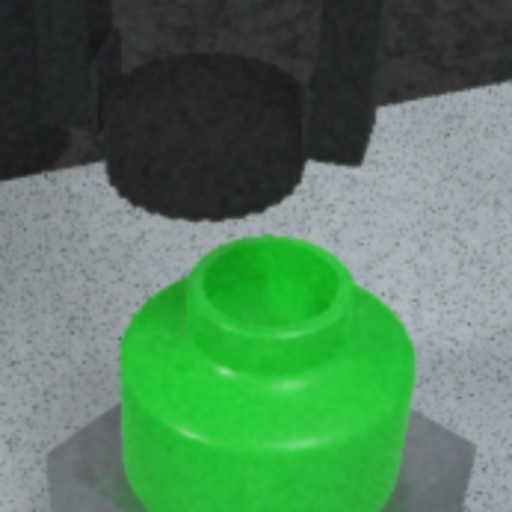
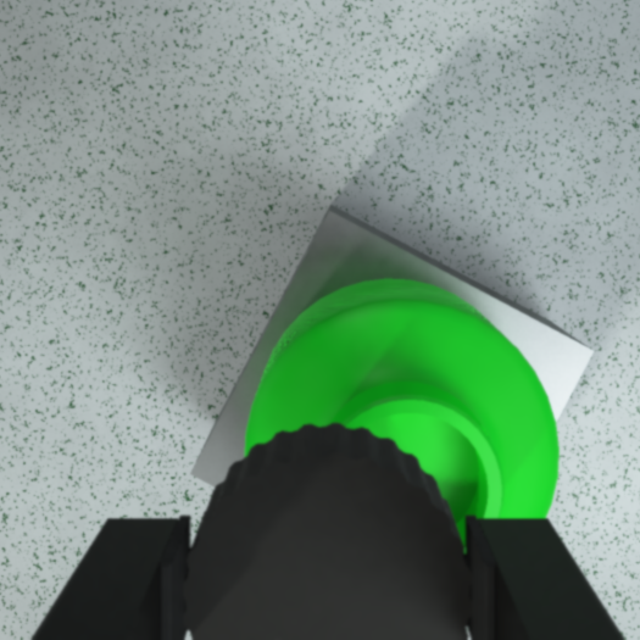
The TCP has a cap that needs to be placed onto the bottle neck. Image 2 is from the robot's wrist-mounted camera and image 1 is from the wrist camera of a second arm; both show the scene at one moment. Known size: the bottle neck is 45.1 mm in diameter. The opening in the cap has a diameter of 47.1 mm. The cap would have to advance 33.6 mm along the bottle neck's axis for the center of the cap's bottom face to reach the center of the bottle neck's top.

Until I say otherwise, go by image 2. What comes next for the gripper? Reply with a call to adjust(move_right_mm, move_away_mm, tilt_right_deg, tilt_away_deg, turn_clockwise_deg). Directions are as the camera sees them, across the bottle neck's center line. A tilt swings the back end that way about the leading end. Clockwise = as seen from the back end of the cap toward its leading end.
adjust(19.0, 2.8, 0, 0, 0)
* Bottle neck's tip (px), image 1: [270, 282]
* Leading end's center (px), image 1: [204, 164]
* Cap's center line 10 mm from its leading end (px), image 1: [205, 130]
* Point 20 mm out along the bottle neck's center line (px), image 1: [274, 221]
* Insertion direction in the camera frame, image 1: [0.05, 0.70, 0.71]
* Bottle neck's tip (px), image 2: [410, 491]
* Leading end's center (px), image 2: [327, 552]
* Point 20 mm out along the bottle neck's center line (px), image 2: [418, 527]
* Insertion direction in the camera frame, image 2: [0.01, 0.00, 1.00]
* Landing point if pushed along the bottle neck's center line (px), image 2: [328, 488]
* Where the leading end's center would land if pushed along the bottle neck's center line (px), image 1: [202, 270]

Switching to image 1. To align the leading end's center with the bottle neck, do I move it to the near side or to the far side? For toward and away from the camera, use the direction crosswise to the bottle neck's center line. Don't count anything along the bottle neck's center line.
Near side

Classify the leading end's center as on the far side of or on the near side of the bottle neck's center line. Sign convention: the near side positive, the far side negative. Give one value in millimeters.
-5

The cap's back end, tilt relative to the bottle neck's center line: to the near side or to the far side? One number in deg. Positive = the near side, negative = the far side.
0.1
